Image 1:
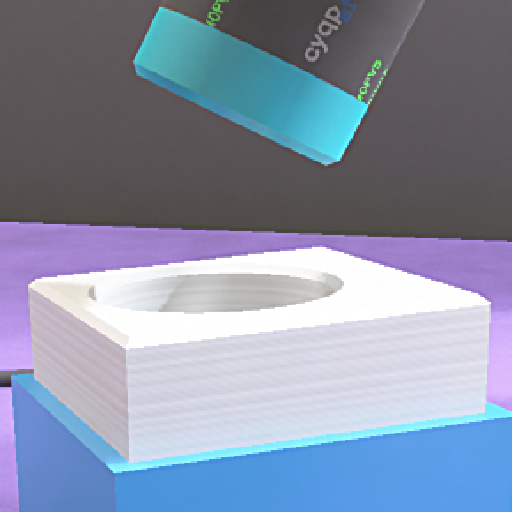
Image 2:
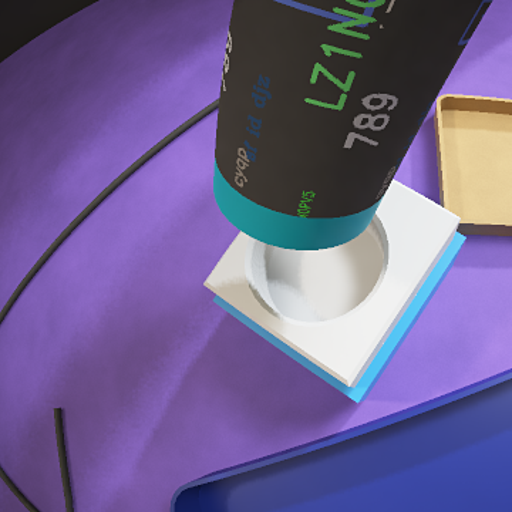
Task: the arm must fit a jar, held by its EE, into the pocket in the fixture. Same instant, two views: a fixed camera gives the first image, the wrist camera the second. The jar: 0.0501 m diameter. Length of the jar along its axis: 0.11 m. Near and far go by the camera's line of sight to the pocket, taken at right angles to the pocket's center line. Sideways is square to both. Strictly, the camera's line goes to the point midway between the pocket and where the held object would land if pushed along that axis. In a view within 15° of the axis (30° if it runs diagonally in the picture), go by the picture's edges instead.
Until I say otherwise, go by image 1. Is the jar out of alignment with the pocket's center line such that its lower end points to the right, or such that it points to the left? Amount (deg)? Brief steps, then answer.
Lower end at [231, 119]
20 mm back along its center line: [274, 34]
If it were straight, that would be at [230, 25]
The difference has a component of 44.7 px to the right
At about 4.72 px/mm, that's 44.7 / 4.72 = 9.5 mm
Its top leans asin(9.5 / 20) = 28° that way, so its lower end points to the left
Final answer: left, 28°

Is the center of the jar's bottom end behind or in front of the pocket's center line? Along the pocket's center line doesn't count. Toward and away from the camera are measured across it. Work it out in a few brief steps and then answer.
Image 1: lower end at [231, 119], pocket at [213, 286]
Image 2: lower end at [295, 190], pocket at [314, 253]
Let g be the gap along the axis, d the offset away from image 1's camera, and s the offset to the right in image 1
s ≈ 4.5 mm
In image 1 it looks 36.6 mm out along the axis: 0.98 g + 0.2 d = 36.6
In image 2 it looks 20.0 mm out along the axis: 0.39 g + 0.92 d + 0.08 s = 20.0
Solving: g = 36.1 mm, d = 6.0 mm
Final answer: behind

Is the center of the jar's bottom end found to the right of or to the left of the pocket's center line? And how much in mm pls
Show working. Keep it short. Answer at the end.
Lower end at [231, 119], pocket at [213, 286]
Gap along the axis ≈ 36.1 mm
Pushed straight in, it lands at [233, 280]
Its miss has a component of 20.0 px to the right
Scale that way ≈ 4.48 px/mm
Offset = 20.0 / 4.48 = 4.5 mm
Final answer: right, 4.5 mm
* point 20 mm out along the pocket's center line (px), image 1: [212, 197]
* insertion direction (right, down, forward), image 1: [0.07, 0.95, 0.29]
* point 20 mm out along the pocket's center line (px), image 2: [303, 233]
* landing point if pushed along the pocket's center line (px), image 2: [316, 235]
